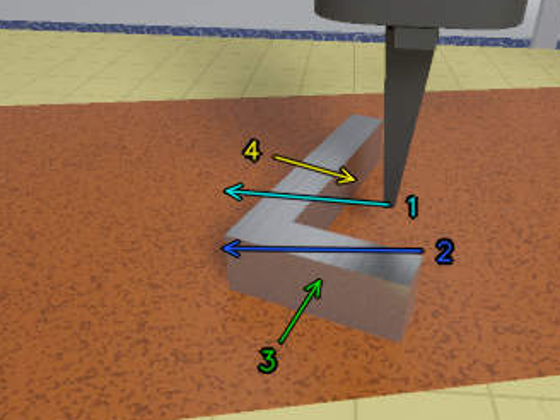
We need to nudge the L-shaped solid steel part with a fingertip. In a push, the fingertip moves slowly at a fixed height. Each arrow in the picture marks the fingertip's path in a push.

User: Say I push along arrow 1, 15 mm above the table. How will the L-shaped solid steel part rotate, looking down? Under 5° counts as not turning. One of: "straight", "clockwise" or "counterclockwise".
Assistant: counterclockwise
